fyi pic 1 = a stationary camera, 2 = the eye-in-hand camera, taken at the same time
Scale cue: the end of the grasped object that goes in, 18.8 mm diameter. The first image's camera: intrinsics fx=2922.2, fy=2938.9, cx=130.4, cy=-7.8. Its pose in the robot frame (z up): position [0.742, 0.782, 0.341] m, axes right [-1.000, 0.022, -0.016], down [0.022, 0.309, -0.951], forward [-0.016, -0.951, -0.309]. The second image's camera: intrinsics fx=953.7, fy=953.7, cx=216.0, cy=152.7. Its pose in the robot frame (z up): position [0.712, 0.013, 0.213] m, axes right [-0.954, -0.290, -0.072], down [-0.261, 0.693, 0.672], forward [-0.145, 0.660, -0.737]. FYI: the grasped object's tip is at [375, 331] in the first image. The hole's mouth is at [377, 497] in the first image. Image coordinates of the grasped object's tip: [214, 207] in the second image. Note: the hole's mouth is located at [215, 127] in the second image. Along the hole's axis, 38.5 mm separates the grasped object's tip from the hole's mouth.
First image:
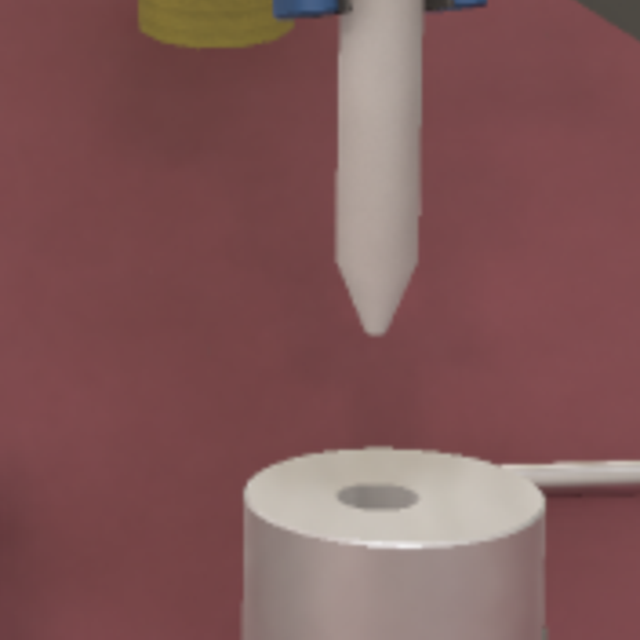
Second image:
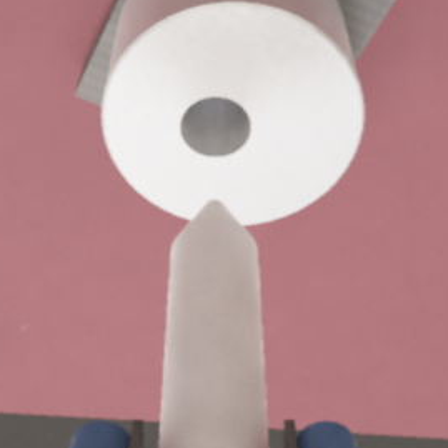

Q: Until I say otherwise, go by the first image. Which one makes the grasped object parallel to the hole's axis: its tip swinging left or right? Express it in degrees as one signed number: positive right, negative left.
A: 0
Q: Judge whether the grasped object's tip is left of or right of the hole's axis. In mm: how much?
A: left, 1 mm
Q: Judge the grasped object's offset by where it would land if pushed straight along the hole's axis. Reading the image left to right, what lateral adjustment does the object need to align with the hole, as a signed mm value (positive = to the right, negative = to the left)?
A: +1 mm
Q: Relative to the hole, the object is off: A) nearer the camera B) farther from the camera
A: B
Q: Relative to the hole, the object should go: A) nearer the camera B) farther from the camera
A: A
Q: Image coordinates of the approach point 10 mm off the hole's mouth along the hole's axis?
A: [378, 455]
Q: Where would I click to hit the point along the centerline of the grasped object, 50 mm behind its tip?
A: [379, 116]
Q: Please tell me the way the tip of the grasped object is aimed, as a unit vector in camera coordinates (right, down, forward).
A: [0.00, 0.99, 0.15]
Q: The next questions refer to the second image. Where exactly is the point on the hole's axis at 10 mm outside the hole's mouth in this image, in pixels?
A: [215, 148]
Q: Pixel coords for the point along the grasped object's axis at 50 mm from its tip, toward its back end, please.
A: [214, 367]
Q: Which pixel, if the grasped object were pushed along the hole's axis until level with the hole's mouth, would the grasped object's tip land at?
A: [214, 119]
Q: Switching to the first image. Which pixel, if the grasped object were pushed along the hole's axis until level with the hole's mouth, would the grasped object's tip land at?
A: [372, 493]
